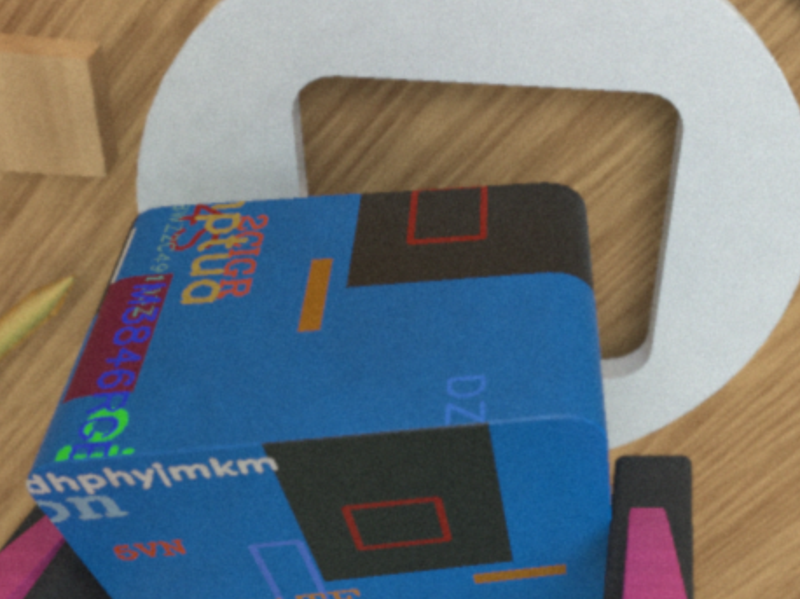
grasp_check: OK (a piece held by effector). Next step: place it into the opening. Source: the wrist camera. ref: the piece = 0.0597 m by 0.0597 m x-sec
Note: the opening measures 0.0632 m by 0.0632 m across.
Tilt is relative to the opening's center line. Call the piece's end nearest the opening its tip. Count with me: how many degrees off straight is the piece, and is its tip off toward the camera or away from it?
9 degrees, toward the camera.
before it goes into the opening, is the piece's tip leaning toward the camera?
yes
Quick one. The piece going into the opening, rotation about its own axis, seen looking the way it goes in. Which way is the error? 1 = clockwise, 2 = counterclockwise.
2
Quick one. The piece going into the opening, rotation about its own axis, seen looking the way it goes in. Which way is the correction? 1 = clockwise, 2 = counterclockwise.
1
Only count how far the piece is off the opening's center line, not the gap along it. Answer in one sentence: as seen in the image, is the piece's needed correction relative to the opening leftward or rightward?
Its needed correction is rightward.
